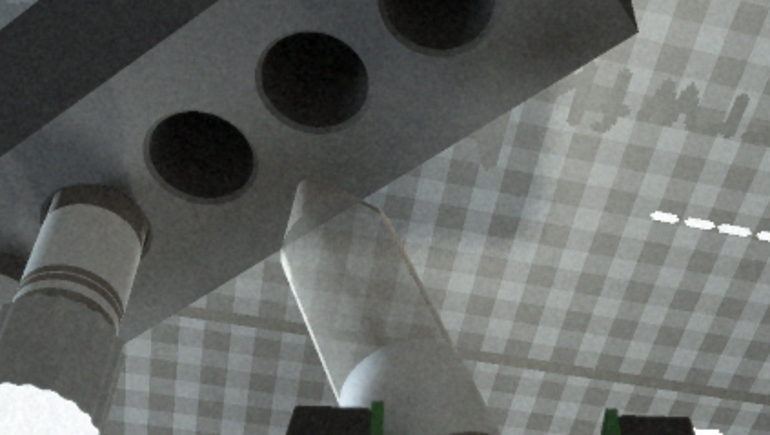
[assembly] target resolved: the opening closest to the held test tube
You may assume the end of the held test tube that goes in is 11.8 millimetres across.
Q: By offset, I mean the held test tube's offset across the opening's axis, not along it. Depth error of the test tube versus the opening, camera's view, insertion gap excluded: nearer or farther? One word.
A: farther
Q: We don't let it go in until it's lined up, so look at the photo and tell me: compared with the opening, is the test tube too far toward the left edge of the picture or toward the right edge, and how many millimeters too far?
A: Toward the right edge, 1 mm
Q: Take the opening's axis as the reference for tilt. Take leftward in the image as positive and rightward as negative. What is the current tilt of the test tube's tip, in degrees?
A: 19.3°
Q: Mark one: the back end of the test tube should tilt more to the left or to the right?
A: left
